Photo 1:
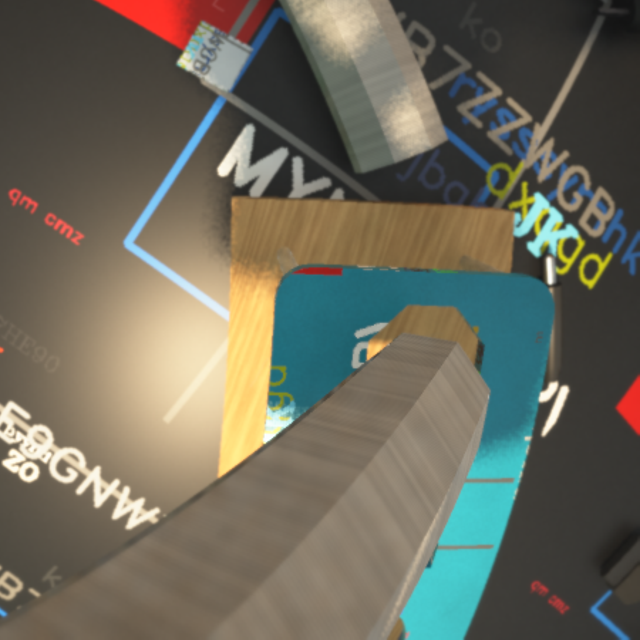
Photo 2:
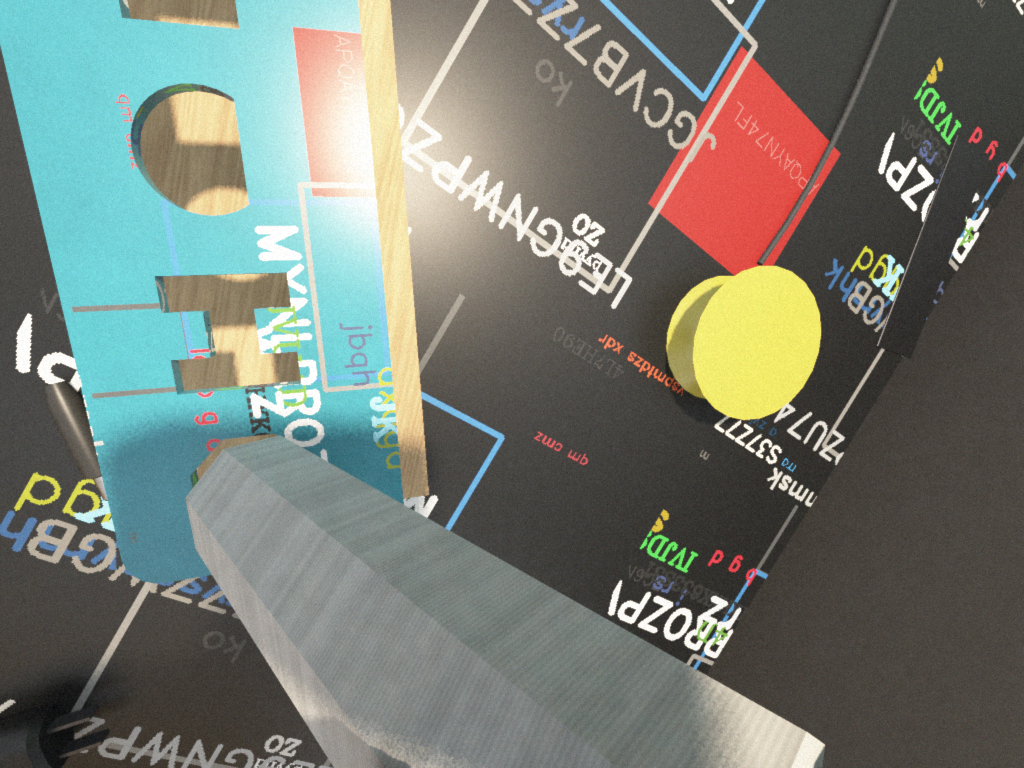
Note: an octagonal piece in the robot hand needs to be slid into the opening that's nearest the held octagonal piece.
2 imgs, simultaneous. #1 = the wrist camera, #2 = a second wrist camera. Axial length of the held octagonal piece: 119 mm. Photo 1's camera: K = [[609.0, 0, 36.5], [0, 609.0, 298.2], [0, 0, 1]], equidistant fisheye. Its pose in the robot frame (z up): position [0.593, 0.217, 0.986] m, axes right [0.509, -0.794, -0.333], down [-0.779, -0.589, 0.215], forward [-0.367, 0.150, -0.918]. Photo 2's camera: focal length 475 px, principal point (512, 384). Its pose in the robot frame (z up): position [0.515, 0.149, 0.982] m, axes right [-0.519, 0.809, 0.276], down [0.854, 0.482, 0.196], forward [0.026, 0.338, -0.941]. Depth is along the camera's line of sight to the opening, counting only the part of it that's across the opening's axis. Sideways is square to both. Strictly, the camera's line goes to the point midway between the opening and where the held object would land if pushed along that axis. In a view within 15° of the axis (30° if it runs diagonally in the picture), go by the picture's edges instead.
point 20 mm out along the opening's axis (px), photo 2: (238, 522)
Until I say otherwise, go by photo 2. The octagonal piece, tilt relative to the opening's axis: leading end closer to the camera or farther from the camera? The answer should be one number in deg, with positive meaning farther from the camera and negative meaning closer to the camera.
16
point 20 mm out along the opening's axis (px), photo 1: (447, 398)
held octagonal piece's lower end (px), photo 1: (420, 405)
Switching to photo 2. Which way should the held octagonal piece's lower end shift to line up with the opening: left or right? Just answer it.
left
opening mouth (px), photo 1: (425, 368)
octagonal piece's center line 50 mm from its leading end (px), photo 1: (344, 505)
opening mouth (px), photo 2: (257, 489)
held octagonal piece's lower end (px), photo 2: (262, 500)
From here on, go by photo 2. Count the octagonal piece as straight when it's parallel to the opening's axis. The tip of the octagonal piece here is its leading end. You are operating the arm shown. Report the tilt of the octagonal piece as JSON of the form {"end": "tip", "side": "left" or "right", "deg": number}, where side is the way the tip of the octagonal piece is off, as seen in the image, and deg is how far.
{"end": "tip", "side": "left", "deg": 24}
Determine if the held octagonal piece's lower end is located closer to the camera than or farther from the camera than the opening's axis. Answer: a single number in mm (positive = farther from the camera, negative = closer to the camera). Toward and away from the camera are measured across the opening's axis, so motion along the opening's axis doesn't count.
-5.4
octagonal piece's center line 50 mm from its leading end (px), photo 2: (355, 583)
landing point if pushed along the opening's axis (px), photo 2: (275, 476)
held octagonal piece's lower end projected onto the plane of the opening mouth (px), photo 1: (404, 380)
